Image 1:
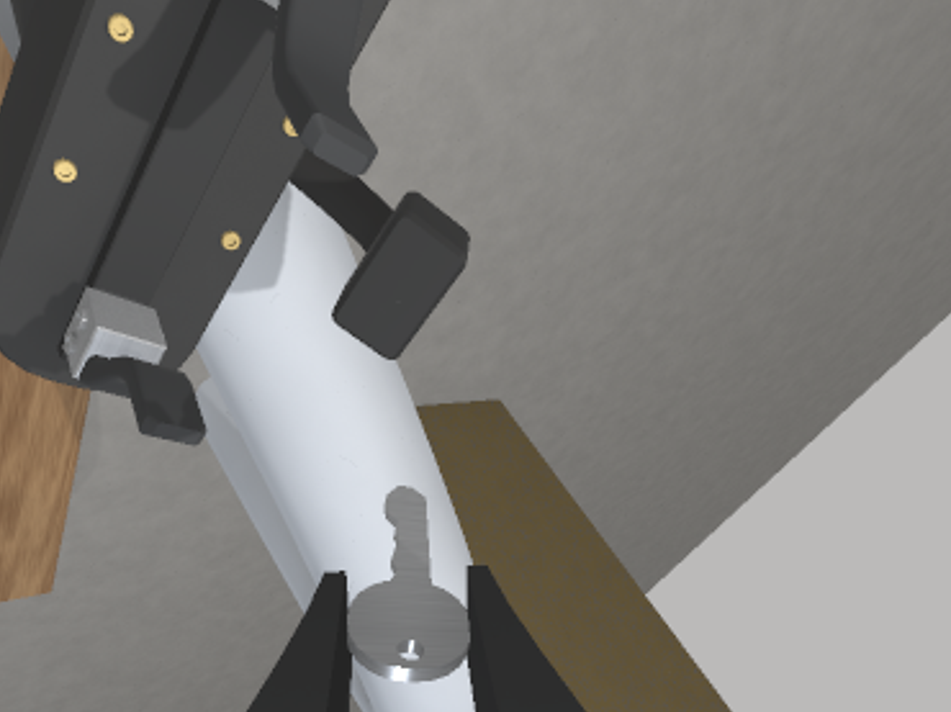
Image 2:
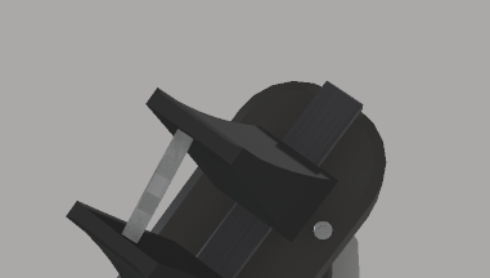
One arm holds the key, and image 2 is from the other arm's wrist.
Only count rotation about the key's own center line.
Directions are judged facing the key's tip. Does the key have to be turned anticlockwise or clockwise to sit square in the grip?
clockwise
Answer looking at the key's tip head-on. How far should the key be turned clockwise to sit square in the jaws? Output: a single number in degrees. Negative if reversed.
8
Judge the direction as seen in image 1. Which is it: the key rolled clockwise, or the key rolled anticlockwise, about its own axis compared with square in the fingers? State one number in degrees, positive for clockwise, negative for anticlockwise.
8
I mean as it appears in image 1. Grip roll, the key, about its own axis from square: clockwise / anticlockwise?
clockwise
